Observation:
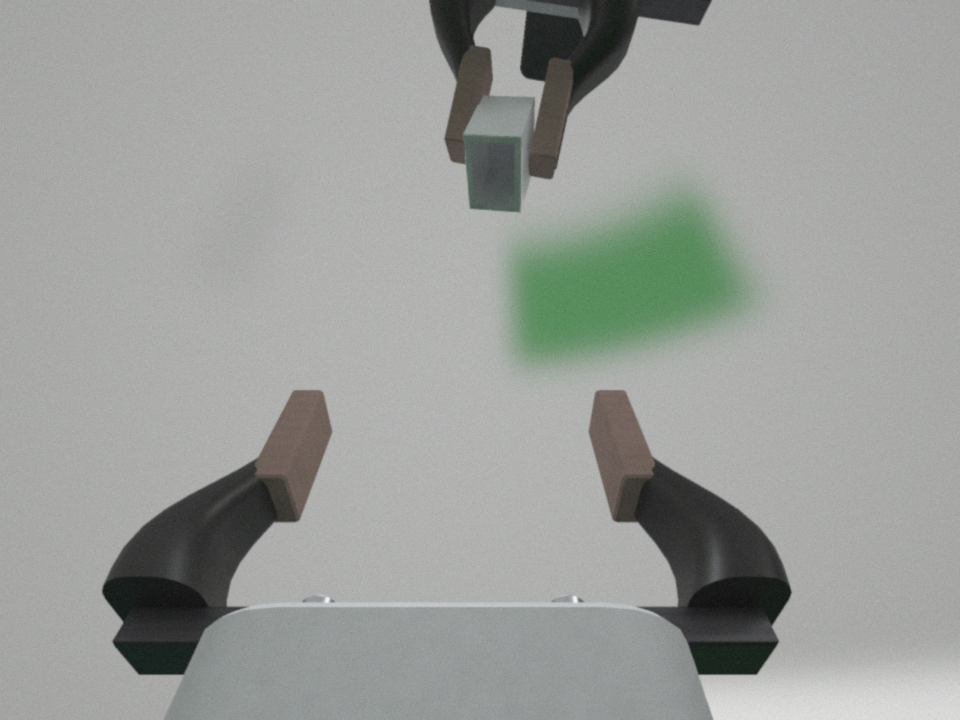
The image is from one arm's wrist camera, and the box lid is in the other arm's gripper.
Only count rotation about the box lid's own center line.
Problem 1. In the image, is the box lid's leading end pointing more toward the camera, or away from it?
Toward

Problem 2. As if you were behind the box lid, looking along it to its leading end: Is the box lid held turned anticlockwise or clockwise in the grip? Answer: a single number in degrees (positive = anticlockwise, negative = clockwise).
-7

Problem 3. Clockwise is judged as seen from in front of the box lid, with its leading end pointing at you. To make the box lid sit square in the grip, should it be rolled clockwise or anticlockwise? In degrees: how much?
Clockwise, 7°
